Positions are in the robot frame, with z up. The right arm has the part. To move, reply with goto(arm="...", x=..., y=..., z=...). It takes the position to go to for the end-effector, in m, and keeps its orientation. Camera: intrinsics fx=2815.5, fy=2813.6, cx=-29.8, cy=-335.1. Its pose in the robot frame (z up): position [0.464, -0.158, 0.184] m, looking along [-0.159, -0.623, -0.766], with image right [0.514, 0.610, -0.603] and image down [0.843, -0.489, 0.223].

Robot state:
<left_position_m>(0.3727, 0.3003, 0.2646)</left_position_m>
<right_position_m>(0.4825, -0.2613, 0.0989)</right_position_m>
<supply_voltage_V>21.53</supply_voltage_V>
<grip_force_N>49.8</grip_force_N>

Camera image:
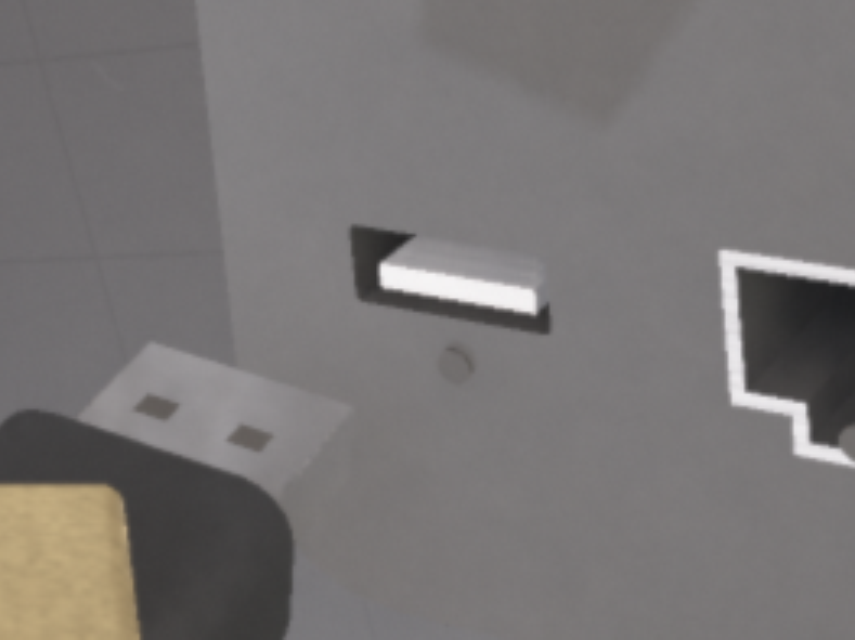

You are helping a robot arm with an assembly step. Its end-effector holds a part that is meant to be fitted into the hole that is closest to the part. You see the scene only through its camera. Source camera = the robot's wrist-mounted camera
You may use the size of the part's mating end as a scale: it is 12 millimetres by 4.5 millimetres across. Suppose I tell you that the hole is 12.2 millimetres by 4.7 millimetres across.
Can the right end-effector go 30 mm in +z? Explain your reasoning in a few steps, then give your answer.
Now at (0.4825, -0.2613, 0.0989)
Move by (0.0000, 0.0000, 0.0300)
x: 0.4825 + 0.0000 = 0.4825
y: -0.2613 + 0.0000 = -0.2613
z: 0.0989 + 0.0300 = 0.1289
=> goto(arm="right", x=0.4825, y=-0.2613, z=0.1289)
